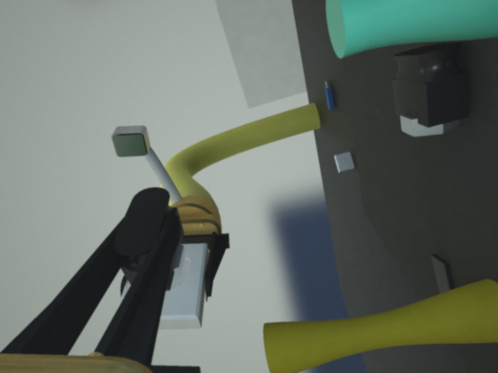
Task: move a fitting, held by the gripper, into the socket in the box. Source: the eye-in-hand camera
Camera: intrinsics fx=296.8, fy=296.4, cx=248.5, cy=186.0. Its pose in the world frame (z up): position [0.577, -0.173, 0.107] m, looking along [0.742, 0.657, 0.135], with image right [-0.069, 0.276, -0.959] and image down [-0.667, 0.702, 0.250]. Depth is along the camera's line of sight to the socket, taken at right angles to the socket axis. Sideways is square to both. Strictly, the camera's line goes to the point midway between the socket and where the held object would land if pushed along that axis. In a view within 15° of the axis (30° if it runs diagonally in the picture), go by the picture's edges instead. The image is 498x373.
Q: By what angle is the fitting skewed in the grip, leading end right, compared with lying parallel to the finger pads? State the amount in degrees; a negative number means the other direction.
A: 0
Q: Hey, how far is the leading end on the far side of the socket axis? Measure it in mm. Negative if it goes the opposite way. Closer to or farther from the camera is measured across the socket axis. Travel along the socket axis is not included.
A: -9.0
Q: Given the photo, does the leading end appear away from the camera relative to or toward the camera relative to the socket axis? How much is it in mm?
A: Toward, 9.0 mm
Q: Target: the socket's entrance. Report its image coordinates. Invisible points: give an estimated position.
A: x=168, y=270
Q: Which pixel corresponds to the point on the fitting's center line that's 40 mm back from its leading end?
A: x=147, y=226
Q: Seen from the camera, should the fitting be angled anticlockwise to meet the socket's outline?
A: Yes
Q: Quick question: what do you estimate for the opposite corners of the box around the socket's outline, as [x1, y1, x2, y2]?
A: [147, 252, 188, 289]
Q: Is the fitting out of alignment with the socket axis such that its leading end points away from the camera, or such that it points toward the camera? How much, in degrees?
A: Away, 1 deg
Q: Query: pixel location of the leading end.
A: x=163, y=265
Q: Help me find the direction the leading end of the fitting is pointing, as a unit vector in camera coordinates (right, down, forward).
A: [0.03, 0.73, 0.68]
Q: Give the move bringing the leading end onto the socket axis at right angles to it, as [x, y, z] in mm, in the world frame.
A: [8.9, -0.5, 2.0]
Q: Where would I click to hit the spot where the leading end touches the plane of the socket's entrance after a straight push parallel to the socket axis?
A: x=169, y=281
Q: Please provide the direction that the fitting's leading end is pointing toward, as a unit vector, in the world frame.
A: [0.02, 0.97, 0.24]
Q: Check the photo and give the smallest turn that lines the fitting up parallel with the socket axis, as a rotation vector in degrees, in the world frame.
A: [0, 0, 1]
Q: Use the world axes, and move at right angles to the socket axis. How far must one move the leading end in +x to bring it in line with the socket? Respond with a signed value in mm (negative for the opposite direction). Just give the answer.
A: 8.9
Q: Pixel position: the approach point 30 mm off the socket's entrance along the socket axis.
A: x=158, y=244
